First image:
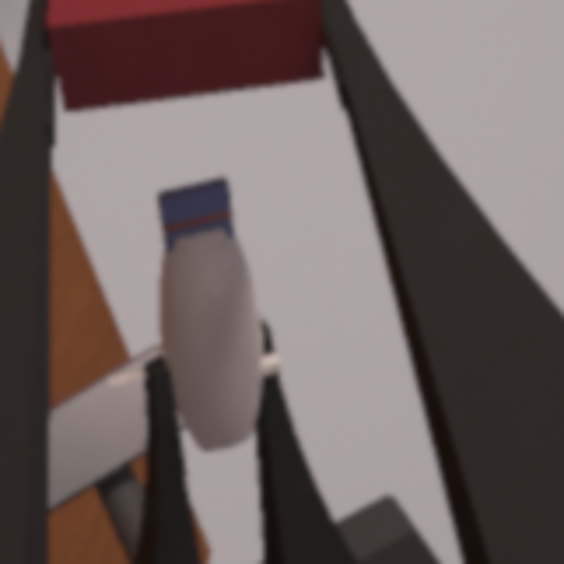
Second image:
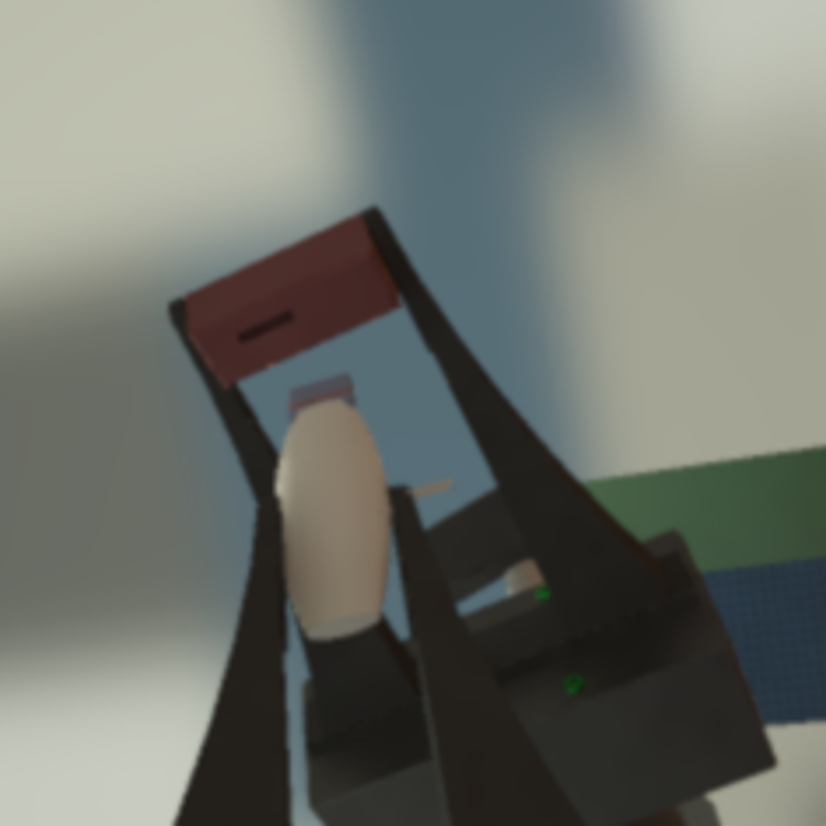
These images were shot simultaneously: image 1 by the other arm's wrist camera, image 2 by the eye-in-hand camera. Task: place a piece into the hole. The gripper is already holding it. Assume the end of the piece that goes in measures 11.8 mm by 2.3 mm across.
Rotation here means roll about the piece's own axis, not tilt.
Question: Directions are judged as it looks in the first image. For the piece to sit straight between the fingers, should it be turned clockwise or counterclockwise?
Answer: Counterclockwise
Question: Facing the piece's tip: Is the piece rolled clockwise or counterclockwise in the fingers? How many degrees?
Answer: 13 degrees clockwise
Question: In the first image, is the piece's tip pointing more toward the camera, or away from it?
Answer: Toward
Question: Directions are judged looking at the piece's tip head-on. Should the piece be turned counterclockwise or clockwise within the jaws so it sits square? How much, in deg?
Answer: 13 degrees counterclockwise
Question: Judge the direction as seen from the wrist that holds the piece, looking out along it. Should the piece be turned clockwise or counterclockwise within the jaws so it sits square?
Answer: Clockwise
